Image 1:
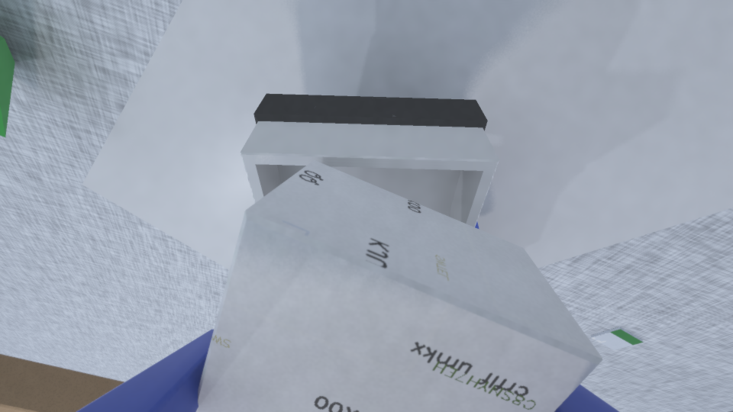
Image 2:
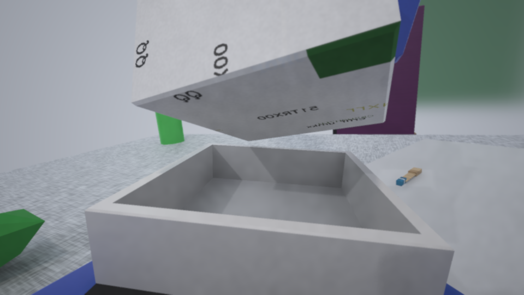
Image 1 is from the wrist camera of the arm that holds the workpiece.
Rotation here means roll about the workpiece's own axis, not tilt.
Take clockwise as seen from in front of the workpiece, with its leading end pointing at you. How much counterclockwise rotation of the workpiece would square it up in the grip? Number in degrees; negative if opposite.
-20
